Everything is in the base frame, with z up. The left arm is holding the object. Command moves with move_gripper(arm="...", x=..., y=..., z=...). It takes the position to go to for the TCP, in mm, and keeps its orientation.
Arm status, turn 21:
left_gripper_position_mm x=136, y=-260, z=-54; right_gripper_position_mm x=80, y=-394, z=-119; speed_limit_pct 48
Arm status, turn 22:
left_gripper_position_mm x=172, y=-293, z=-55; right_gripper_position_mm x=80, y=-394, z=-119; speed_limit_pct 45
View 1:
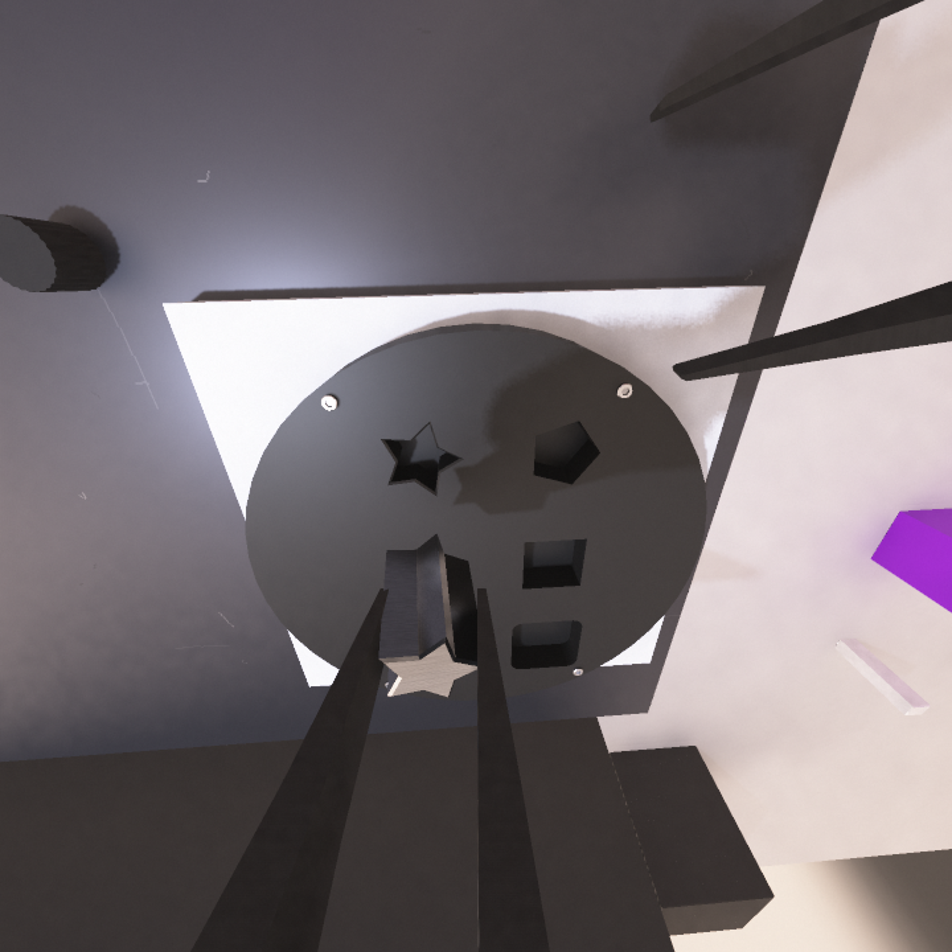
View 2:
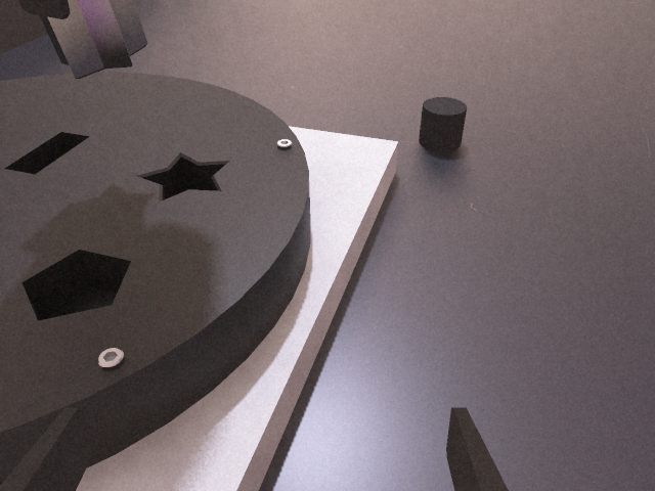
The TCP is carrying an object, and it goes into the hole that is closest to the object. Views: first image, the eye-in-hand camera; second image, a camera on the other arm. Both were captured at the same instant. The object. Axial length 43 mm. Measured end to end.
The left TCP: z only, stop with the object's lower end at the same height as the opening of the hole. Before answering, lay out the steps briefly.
Now at x=172, y=-293, z=-55
Move by x=0, y=0, z=-46
x: 172 + 0 = 172
y: -293 + 0 = -293
z: -55 - 46 = -101
Answer: move_gripper(arm="left", x=172, y=-293, z=-101)
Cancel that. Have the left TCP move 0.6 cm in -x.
move_gripper(arm="left", x=166, y=-293, z=-55)
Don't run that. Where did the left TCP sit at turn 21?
x=136, y=-260, z=-54
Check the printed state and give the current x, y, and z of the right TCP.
x=80, y=-394, z=-119
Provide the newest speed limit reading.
45%
